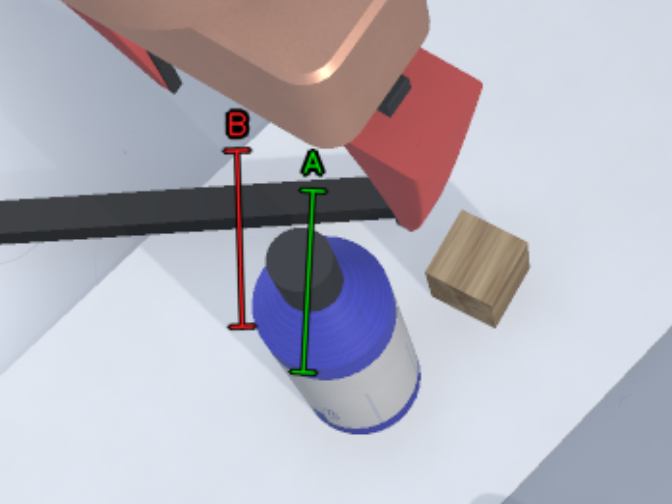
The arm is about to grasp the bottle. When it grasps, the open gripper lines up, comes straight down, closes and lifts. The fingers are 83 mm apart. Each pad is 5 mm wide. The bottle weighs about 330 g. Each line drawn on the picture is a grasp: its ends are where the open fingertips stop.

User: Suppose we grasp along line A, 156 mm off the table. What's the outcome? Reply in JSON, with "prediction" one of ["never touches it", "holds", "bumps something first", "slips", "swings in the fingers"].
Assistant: {"prediction": "holds"}
